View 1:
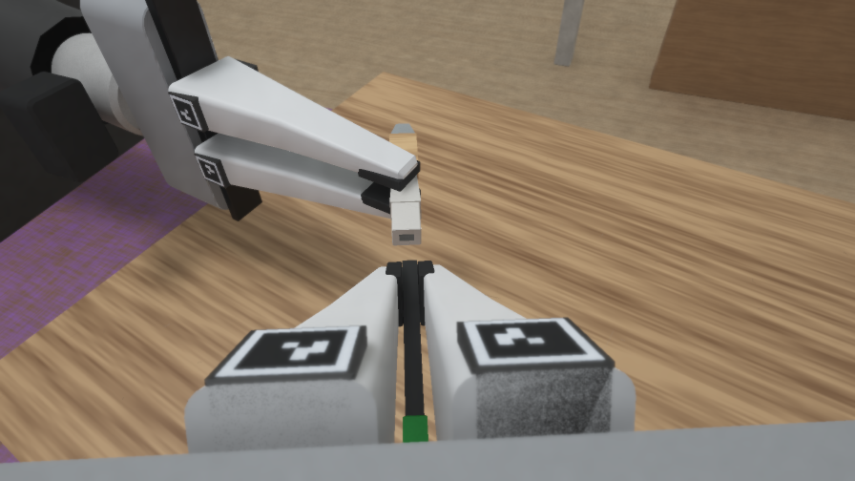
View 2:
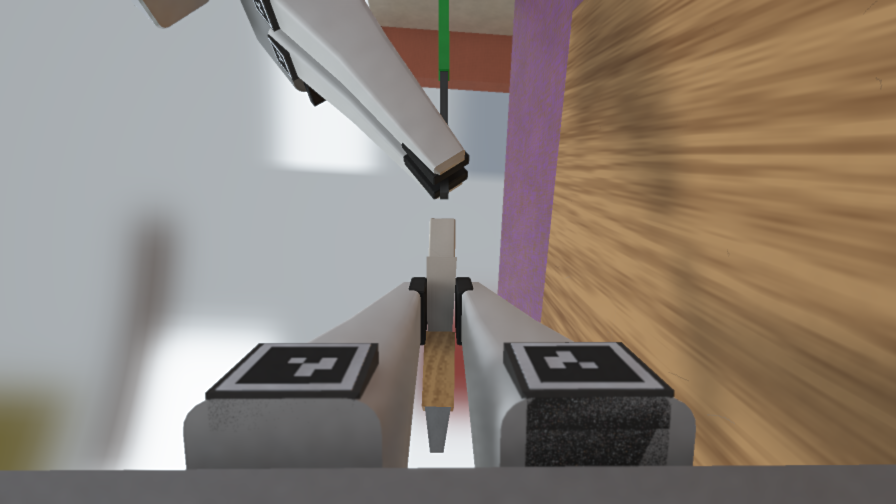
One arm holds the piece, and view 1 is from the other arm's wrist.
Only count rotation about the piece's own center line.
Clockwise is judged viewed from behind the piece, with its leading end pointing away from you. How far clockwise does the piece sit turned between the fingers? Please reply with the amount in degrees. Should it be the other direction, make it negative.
0
